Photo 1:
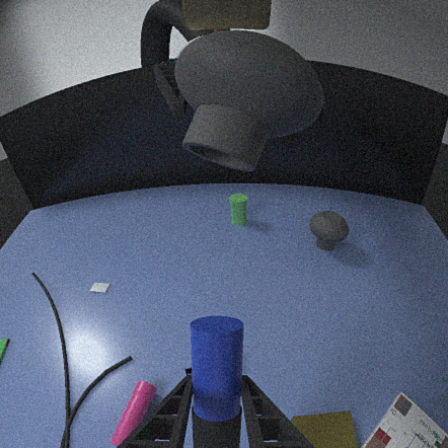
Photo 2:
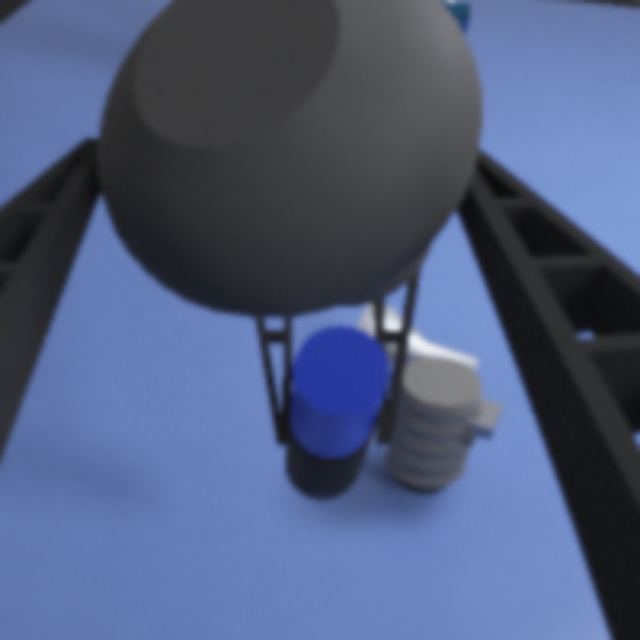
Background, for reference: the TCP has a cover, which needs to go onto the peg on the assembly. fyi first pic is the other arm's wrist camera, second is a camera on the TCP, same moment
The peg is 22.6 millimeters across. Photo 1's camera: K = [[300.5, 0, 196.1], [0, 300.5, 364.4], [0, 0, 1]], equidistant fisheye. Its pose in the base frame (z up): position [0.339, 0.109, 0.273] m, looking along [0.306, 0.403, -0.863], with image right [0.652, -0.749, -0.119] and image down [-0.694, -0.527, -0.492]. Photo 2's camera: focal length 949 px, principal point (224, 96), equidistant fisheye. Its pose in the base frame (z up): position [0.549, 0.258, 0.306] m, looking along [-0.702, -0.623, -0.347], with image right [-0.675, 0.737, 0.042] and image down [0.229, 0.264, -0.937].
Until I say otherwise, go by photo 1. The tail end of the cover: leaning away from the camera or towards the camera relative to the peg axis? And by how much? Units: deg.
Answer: 1 deg towards
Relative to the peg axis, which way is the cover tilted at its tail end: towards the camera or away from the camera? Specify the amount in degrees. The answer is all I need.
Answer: 1 deg towards
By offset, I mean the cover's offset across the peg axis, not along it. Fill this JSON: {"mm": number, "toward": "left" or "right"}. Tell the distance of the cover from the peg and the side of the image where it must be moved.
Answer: {"mm": 1.5, "toward": "left"}
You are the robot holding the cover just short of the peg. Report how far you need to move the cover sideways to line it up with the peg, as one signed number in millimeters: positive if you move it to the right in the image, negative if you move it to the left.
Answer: -1.5 mm
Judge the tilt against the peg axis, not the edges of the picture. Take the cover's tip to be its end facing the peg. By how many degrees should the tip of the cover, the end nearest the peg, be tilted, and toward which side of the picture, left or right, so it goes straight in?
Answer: 22° to the right
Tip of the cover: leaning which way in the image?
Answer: Left
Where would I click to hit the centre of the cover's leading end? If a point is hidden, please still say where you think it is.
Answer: (218, 157)
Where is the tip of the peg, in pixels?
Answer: (217, 323)
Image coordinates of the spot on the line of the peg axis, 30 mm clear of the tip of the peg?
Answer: (216, 251)
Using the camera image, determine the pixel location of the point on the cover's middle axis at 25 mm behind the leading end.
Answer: (240, 103)
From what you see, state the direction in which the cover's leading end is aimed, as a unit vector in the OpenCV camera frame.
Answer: [-0.34, 0.83, 0.45]
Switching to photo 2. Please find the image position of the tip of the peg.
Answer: (341, 369)
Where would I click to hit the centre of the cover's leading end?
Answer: (356, 231)
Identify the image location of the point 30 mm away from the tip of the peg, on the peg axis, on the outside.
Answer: (350, 322)
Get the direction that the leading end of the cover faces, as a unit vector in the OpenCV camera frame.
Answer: [0.41, 0.56, 0.72]
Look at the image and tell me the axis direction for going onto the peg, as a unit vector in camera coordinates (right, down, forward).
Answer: [0.05, 0.58, 0.81]
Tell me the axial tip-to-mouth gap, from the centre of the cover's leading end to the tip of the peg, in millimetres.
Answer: 67.7
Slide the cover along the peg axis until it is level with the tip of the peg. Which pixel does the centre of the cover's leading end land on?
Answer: (335, 362)
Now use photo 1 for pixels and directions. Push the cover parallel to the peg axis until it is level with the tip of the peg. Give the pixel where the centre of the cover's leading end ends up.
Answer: (220, 324)
